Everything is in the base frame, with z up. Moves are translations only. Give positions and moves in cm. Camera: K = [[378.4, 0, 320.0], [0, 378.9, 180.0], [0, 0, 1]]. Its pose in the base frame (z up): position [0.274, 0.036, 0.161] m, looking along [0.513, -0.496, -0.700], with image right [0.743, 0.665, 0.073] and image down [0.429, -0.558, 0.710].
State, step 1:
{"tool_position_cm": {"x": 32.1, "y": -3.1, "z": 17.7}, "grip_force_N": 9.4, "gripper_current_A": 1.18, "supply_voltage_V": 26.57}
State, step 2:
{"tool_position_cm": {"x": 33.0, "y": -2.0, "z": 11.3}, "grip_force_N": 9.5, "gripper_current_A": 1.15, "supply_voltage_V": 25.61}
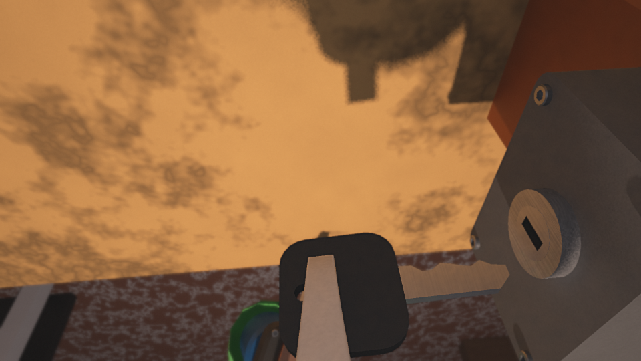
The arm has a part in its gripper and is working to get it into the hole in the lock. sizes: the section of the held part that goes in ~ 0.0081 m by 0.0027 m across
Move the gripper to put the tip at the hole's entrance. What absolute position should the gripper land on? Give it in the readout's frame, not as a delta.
{"x": 34.2, "y": -1.4, "z": 10.1}
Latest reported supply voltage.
25.61 V
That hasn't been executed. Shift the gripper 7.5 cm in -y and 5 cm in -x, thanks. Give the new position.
{"x": 28.0, "y": -9.5, "z": 11.3}
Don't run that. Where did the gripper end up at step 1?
{"x": 32.1, "y": -3.1, "z": 17.7}
